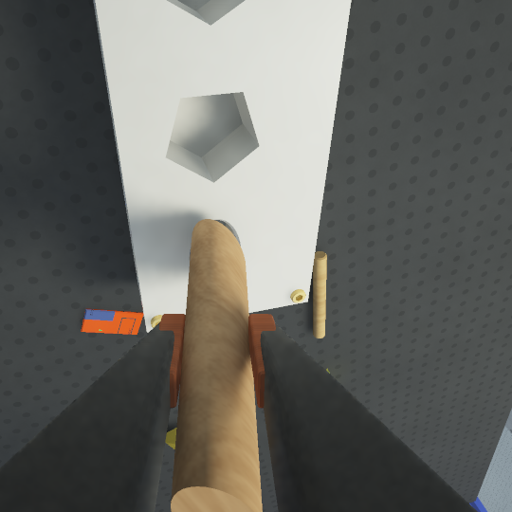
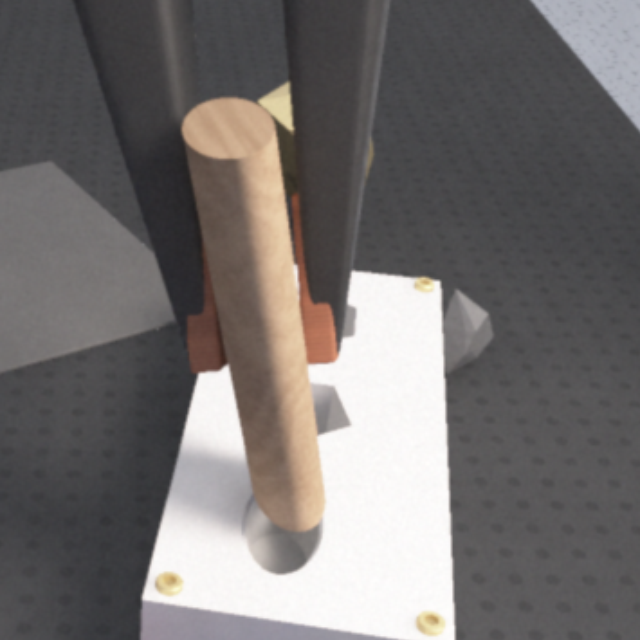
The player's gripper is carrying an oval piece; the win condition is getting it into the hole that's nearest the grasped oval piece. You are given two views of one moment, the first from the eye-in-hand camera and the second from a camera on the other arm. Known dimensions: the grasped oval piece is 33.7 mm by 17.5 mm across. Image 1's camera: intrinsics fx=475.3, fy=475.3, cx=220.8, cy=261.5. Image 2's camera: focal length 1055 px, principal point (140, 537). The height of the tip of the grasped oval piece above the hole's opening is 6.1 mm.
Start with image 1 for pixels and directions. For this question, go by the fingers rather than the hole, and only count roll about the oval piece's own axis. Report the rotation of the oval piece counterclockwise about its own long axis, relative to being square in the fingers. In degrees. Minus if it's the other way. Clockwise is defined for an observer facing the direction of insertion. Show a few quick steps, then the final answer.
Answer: Across its tip, its midline runs from (197, 261) to (241, 248)
Square in the fingers, that would run from (196, 255) to (242, 255)
So it's rolled about 20° counterclockwise
So: 20
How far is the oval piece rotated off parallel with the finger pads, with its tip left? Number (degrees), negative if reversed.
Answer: 0
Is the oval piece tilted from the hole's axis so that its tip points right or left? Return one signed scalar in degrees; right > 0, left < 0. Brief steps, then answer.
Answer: Tip at (219, 255)
50 mm back along its center line: (219, 361)
If it were straight, that would be at (261, 357)
The difference has a component of 40.8 px left
At about 3.45 px/mm, that's 40.8 / 3.45 = 11.8 mm
Its rear end leans asin(11.8 / 50) = 14° that way, so its tip points right
So: 14
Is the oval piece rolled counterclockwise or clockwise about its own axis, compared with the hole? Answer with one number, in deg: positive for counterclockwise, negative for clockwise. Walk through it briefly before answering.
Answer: Across its tip, its midline runs from (197, 261) to (241, 248)
Matched to the hole, that would run from (196, 255) to (242, 255)
So it's rolled about 19° counterclockwise
So: 19
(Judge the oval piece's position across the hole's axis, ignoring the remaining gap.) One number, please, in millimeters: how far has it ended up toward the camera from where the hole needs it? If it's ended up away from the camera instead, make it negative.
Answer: +6.1 mm
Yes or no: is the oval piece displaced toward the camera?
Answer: Yes
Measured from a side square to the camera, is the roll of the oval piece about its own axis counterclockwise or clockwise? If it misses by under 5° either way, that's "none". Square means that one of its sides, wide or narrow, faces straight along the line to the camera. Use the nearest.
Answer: counterclockwise
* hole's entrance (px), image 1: (215, 258)
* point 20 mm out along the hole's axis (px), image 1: (229, 292)
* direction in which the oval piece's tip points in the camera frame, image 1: [0.00, -0.63, 0.78]
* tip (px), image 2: (288, 489)
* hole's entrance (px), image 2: (282, 523)
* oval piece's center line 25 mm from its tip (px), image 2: (274, 410)
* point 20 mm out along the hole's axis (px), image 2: (292, 463)
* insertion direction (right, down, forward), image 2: [-0.03, 0.72, 0.69]
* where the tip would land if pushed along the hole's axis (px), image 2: (285, 507)
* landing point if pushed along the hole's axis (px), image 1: (215, 245)
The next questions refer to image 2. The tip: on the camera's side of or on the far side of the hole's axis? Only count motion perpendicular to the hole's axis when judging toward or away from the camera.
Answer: far side
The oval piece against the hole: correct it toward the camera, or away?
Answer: toward the camera
